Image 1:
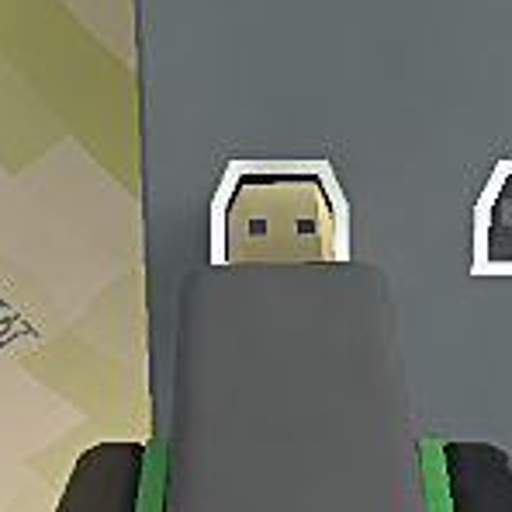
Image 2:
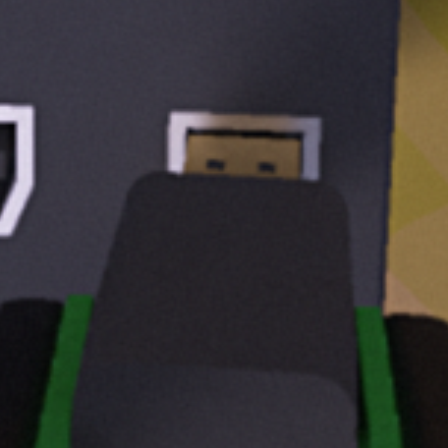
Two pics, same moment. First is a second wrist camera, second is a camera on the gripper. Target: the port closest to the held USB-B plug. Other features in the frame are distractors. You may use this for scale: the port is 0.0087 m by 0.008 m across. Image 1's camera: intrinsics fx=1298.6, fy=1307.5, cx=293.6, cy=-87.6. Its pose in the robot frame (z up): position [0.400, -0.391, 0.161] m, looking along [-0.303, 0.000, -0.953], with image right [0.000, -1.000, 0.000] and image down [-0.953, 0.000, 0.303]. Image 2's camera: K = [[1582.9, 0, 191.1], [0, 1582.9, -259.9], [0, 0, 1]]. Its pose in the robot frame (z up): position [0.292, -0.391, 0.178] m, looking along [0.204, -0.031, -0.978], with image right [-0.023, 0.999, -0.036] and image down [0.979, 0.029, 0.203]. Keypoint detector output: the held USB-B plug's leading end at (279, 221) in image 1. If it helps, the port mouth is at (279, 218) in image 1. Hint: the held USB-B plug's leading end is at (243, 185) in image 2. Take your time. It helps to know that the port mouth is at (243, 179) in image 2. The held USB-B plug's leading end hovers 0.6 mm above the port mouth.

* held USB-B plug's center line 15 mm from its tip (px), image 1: (286, 356)
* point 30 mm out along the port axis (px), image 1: (273, 498)
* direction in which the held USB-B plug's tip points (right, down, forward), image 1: [-0.04, -0.39, 0.92]
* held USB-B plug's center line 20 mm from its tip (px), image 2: (228, 314)
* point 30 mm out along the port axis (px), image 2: (240, 441)
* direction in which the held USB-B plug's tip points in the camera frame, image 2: [0.08, -0.11, 0.99]
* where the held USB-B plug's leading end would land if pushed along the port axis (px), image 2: (243, 181)
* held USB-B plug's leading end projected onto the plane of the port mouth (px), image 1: (279, 217)
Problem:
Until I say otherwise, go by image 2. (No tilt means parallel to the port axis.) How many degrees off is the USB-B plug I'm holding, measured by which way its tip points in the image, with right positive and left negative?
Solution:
2.3°
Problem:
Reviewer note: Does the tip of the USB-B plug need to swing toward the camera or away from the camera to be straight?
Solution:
The tip needs to swing 5.3° toward the camera.
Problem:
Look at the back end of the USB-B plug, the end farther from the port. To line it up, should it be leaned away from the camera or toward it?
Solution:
Away
